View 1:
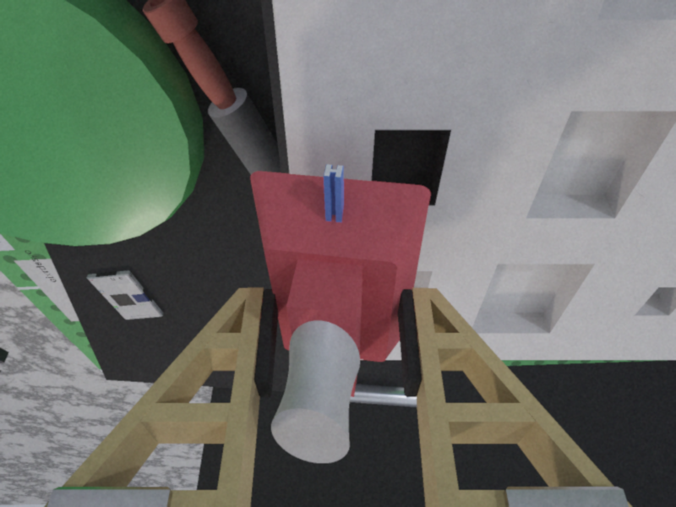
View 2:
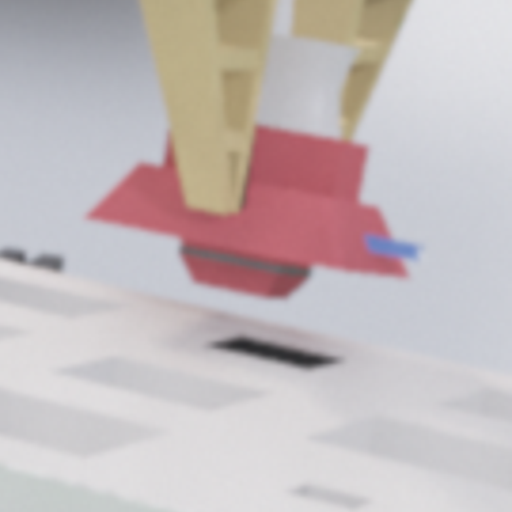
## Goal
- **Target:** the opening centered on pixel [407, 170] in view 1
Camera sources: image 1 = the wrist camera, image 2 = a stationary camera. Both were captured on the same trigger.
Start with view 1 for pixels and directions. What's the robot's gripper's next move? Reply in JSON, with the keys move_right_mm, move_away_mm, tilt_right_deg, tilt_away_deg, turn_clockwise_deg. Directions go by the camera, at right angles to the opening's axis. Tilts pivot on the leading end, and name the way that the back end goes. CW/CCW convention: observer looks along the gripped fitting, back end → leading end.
{"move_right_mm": 14.2, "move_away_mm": -13.5, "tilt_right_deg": 8, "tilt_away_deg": 0, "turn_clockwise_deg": 1}

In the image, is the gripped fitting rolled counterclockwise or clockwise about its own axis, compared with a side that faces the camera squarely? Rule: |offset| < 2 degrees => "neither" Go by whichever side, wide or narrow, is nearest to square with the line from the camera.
counterclockwise

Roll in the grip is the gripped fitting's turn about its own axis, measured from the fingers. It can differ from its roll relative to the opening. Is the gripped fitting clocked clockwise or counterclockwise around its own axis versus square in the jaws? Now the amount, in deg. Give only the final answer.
counterclockwise, 1 degree

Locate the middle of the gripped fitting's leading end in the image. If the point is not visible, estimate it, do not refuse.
(345, 239)

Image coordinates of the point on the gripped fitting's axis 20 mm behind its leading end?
(332, 316)

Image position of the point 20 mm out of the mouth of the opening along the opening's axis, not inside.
(416, 244)

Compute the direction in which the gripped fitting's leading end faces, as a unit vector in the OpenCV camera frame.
[0.14, -0.78, 0.61]

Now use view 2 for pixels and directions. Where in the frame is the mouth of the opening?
(274, 352)

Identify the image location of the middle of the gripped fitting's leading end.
(239, 292)

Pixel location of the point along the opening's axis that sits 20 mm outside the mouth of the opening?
(290, 237)

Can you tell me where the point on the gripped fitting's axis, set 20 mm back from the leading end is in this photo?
(260, 179)

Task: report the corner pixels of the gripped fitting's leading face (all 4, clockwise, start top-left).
(193, 283), (217, 286), (286, 300), (263, 298)

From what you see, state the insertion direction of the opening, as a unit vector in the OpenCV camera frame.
[-0.12, 0.93, 0.35]

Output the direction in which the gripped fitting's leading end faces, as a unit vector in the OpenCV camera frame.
[-0.18, 0.96, 0.23]

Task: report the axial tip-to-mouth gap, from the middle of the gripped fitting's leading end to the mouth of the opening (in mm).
6.4 mm

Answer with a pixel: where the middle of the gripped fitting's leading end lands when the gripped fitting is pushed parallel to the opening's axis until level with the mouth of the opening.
(235, 327)

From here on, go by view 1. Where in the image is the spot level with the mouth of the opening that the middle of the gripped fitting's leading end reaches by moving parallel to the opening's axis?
(345, 218)

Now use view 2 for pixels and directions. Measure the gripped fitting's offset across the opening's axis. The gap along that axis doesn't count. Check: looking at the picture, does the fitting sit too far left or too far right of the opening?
Too far left

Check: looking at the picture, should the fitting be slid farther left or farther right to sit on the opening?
Farther right

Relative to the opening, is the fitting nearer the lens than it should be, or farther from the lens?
Farther

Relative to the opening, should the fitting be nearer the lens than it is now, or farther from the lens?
Nearer
